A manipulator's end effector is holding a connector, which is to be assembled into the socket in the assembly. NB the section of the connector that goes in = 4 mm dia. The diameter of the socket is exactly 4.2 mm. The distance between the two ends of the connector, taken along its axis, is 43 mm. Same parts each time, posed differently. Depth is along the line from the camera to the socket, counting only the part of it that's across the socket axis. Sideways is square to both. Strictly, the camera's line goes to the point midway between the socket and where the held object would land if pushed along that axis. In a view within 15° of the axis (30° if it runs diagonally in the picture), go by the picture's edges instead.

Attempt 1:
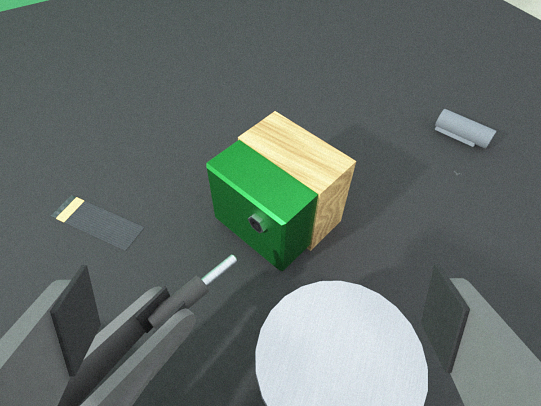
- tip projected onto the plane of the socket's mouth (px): (265, 230)
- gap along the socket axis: 19.0 mm

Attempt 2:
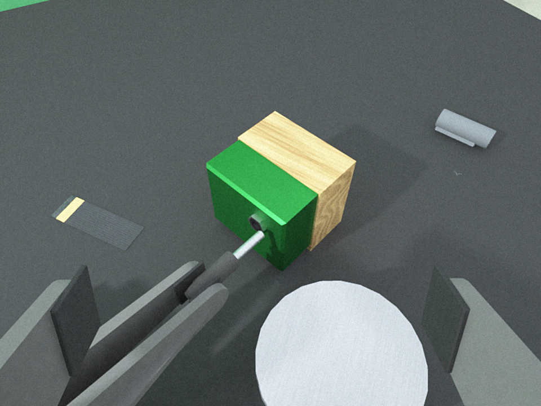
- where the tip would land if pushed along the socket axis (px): (265, 230)
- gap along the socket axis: 2.0 mm

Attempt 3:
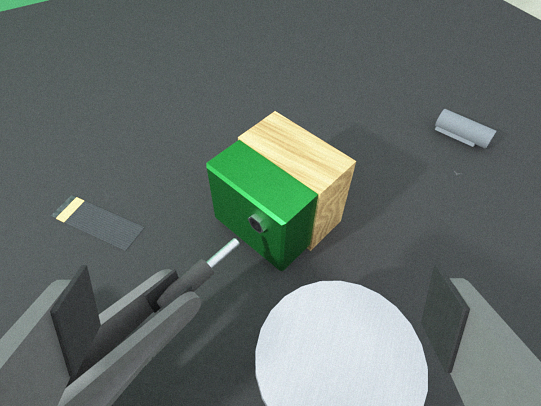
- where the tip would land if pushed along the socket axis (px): (255, 225)
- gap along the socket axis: 11.8 mm

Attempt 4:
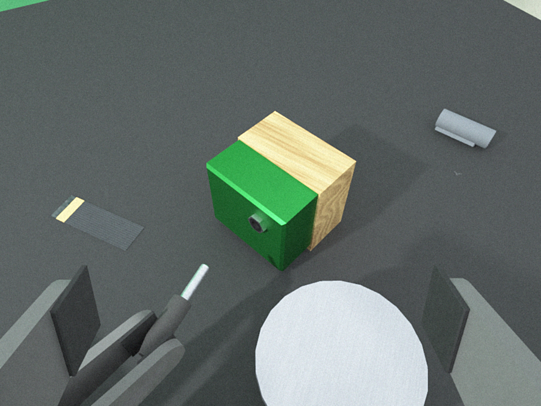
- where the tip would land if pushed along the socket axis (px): (255, 223)
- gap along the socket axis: 30.3 mm

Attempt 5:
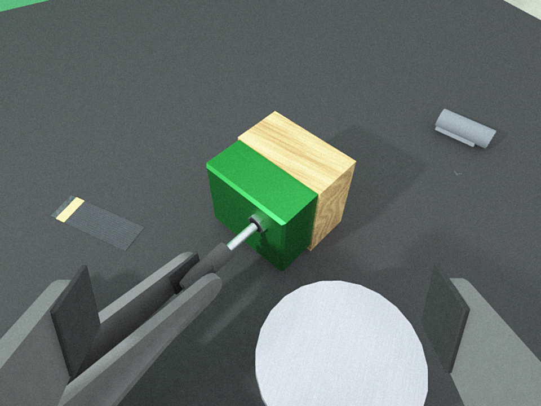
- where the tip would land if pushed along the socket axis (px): (255, 225)
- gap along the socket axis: 0.2 mm

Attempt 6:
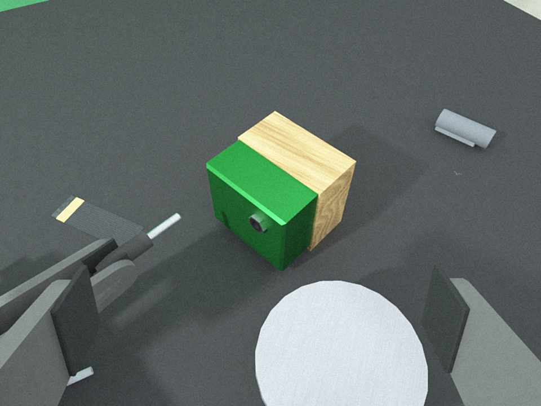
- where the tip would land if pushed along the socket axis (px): (211, 191)
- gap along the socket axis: 20.6 mm

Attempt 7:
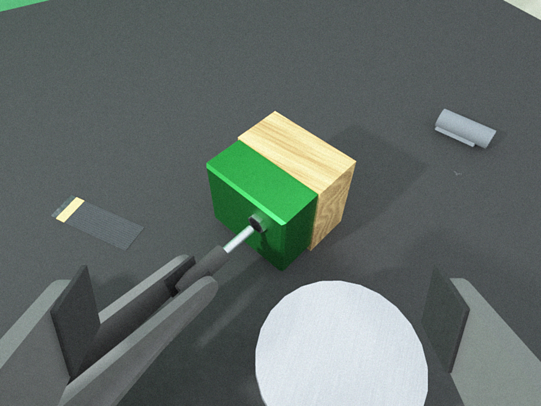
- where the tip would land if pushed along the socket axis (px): (255, 225)
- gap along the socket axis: 2.3 mm

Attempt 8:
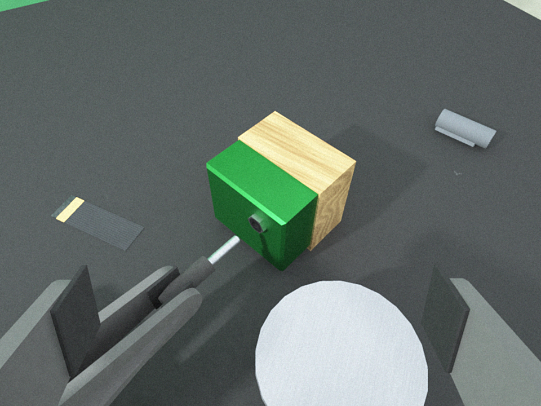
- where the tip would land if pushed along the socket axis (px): (253, 224)
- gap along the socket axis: 10.3 mm
